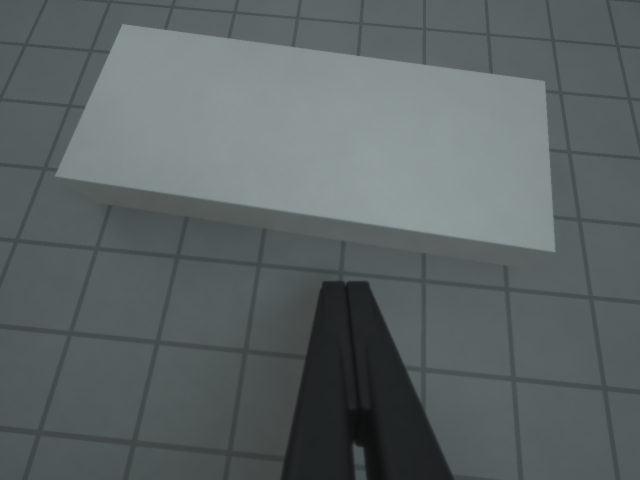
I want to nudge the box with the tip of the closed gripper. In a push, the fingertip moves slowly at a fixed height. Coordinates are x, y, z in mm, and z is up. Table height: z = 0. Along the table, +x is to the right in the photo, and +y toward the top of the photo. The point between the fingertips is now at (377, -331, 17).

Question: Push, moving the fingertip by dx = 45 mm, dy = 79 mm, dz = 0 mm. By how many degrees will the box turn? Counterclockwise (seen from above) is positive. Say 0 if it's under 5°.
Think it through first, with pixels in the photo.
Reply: The push goes from (344, 299) to (445, 111).
In the photo, it goes mostly up.
The center of mass is at (315, 143). Projected to the push's height, it's at (315, 136).
The push's line passes right of the center of mass.
Pushing up, right of the center of mass, turns it counterclockwise.
Answer: 33
